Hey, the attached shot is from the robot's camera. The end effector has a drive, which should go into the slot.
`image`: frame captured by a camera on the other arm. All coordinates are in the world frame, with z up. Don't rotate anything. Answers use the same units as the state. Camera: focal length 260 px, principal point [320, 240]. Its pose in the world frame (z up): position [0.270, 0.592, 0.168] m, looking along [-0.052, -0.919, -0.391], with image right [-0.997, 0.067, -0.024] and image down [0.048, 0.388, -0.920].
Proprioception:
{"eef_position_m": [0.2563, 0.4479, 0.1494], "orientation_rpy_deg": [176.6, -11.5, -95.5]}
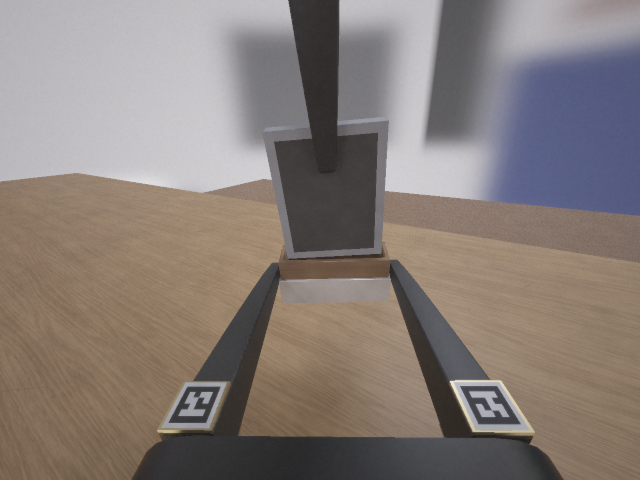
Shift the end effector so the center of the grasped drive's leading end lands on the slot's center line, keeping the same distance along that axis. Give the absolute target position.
[0.2562, 0.4447, 0.1500]
